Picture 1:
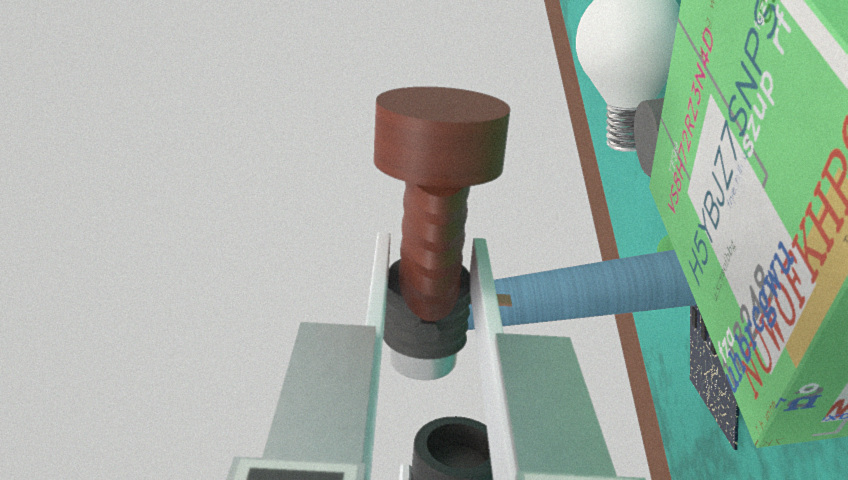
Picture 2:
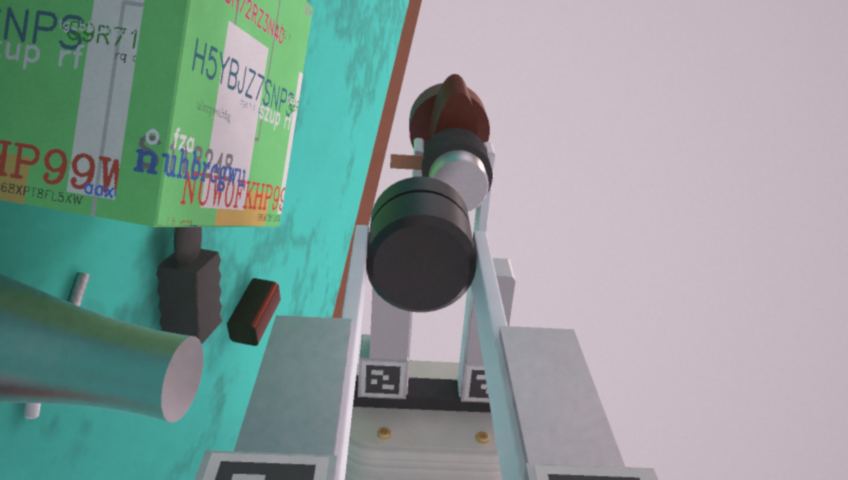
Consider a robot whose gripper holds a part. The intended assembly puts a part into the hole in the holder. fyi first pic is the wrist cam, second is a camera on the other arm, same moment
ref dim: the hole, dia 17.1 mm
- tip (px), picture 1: [422, 360]
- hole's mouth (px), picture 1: [459, 445]
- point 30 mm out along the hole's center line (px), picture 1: [470, 349]
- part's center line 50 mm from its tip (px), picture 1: [438, 166]
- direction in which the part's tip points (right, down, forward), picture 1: [-0.06, 0.90, 0.43]
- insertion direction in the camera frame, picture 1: [-0.06, 0.90, 0.43]
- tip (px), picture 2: [459, 187]
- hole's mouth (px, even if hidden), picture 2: [419, 221]
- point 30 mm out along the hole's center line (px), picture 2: [418, 177]
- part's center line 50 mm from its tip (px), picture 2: [449, 132]
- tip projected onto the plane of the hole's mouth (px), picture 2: [465, 228]
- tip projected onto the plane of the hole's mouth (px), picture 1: [415, 445]
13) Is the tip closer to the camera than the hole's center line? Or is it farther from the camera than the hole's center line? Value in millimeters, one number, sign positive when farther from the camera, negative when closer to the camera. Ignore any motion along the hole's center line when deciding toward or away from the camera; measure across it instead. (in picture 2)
+3.0
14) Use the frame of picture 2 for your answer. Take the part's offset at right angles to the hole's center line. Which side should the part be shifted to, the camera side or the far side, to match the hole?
The camera side, 3.0 mm.
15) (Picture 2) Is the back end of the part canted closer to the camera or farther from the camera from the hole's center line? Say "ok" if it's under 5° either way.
ok
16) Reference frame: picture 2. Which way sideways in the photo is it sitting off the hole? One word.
right
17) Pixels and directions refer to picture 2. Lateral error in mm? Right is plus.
11.0 mm
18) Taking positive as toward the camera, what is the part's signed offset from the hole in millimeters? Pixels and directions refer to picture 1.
+2.1 mm
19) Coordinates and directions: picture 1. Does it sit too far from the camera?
No.
